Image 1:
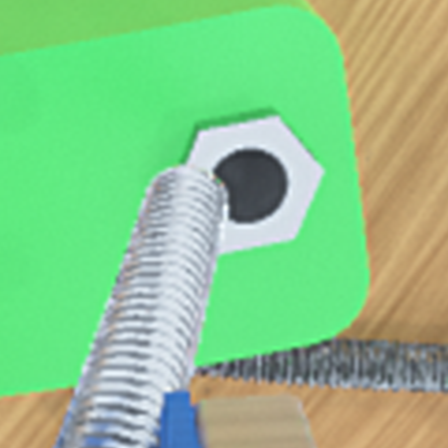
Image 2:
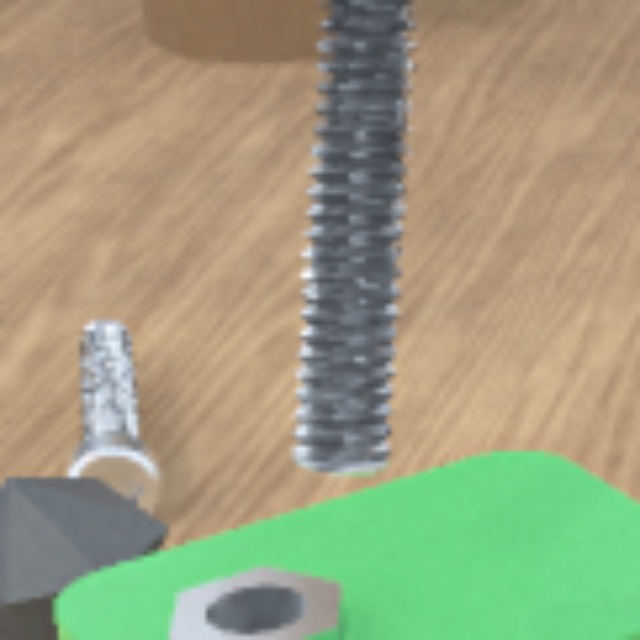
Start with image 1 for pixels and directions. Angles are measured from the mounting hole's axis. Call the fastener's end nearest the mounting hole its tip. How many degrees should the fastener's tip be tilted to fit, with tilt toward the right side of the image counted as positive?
-15°
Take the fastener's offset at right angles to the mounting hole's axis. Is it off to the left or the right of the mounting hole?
left
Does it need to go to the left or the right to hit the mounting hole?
right
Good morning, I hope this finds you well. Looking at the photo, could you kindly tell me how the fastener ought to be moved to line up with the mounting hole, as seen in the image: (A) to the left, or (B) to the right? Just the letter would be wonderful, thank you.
B
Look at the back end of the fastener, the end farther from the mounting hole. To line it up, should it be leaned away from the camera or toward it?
Toward it
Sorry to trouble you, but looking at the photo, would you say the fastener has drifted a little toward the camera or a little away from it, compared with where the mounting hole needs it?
toward
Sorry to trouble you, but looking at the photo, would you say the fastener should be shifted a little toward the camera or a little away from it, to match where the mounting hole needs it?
away
